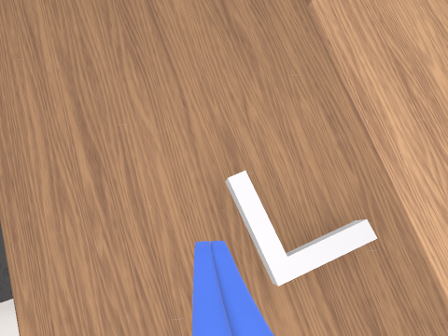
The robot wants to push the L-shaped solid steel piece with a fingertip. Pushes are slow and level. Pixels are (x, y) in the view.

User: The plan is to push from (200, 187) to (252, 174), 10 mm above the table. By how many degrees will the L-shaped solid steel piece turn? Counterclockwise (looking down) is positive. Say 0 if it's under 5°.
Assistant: -20

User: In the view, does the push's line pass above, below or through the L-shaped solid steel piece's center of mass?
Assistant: Above it

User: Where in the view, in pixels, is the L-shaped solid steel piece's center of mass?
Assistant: (289, 235)

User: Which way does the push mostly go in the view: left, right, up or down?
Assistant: right
